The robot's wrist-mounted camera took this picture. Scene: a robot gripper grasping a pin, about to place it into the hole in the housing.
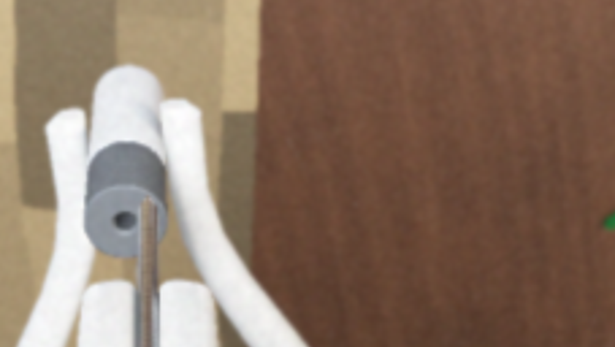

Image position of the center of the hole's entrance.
(124, 223)
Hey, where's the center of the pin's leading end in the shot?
(147, 196)
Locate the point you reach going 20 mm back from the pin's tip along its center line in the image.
(148, 265)
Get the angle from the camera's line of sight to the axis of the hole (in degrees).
31
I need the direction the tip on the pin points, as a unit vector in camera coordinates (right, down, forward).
[0.02, -0.29, 0.96]
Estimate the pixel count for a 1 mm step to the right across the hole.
6.0
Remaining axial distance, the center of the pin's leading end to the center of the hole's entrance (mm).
8.8 mm
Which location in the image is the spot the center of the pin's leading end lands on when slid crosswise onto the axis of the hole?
(124, 252)
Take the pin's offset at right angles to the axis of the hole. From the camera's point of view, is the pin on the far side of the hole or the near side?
The near side
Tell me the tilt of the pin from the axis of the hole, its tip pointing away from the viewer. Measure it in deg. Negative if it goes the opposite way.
0
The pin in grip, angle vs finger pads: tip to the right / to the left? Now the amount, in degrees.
0°
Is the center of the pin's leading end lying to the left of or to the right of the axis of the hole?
Right
